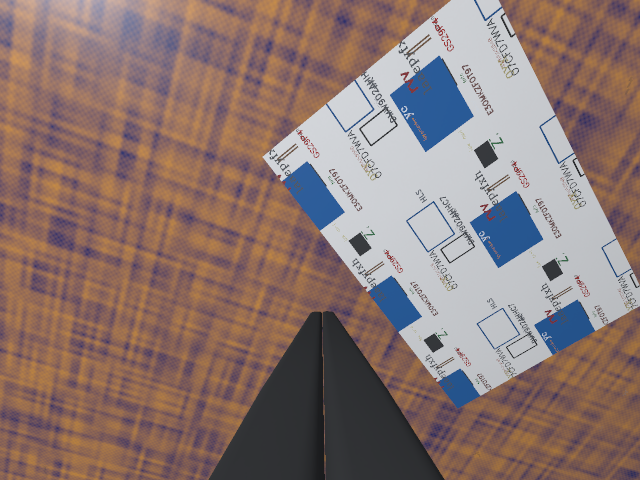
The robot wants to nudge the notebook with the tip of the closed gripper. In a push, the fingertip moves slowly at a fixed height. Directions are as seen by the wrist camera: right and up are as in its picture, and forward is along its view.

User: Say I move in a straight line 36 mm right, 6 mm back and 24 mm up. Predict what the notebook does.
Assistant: It slides along with almost no turn.

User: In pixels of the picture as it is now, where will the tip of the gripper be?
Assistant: [402, 265]

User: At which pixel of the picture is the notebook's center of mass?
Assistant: [460, 231]

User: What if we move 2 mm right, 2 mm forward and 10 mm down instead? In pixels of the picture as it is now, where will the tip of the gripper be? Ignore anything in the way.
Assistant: [326, 335]

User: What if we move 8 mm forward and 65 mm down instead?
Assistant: [322, 440]
